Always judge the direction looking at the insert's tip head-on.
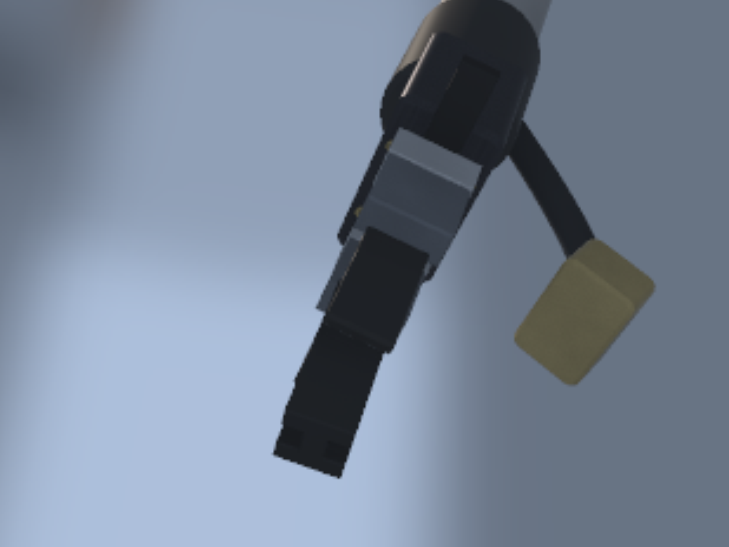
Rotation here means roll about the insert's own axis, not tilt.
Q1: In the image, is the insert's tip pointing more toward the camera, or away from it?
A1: Toward
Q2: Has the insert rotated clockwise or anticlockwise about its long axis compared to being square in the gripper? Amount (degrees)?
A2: Anticlockwise, 7 deg
